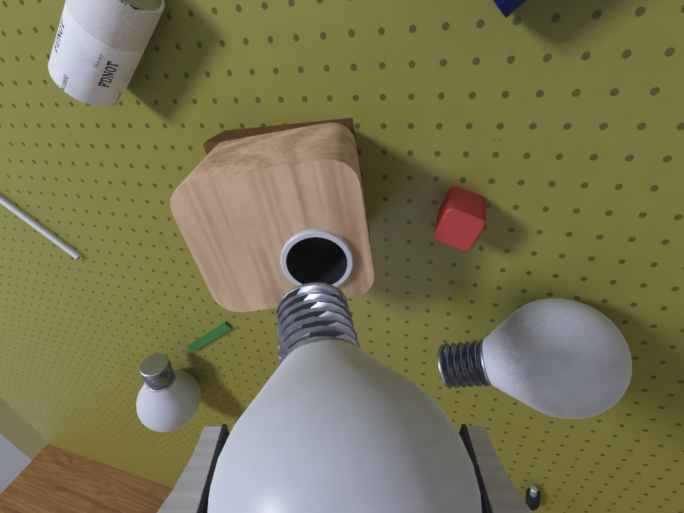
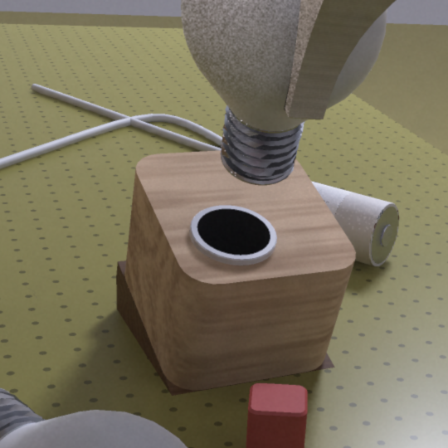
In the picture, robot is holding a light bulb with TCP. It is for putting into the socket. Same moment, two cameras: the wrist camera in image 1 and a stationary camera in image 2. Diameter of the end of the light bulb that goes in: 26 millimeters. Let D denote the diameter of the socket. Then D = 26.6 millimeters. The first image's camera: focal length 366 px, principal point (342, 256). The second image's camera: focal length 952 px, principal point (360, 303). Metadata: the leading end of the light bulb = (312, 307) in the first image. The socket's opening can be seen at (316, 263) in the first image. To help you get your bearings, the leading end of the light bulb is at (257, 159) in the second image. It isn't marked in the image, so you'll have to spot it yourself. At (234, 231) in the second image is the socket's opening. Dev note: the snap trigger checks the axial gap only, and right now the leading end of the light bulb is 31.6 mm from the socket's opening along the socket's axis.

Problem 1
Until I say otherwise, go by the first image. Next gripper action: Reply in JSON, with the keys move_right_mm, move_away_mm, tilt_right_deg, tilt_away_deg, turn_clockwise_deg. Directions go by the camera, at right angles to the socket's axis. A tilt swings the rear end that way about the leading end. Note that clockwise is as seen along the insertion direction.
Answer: {"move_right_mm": 0.1, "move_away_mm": 3.0, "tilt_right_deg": -11, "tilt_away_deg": -2, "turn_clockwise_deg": 0}
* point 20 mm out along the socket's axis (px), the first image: (313, 293)
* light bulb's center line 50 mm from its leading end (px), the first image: (336, 449)
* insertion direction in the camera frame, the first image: [0.00, -0.56, 0.83]
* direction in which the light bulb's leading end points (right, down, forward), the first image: [-0.19, -0.60, 0.78]
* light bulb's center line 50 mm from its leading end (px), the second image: (279, 42)
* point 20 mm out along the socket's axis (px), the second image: (242, 186)
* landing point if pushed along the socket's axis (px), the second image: (242, 231)
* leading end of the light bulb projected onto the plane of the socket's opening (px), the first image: (317, 257)
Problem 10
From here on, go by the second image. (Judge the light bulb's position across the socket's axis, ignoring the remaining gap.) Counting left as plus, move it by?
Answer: 3.0 mm
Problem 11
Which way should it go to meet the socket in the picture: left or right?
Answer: Left
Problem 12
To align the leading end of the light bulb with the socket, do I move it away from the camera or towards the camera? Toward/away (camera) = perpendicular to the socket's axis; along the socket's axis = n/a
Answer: towards
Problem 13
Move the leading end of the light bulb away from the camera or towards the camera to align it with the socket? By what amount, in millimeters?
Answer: towards, 0.7 mm
